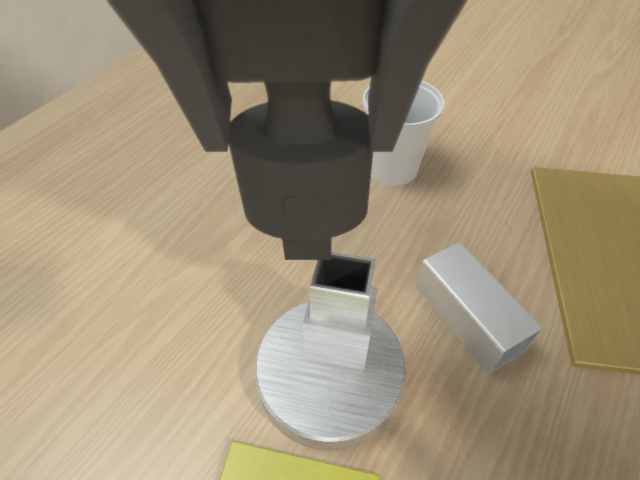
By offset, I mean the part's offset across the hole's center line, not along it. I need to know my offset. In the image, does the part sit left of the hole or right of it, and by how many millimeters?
Left of it, 11 mm

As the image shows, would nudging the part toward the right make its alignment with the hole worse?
No

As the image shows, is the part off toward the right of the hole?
No

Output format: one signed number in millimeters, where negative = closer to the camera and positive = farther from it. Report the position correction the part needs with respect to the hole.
-6

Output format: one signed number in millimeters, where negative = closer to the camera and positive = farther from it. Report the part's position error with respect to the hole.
6

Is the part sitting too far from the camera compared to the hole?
Yes

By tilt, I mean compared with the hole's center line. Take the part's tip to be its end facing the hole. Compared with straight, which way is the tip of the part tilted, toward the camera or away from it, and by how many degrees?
Away from the camera, 3°

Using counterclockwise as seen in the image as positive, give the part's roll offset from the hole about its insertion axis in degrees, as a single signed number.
12
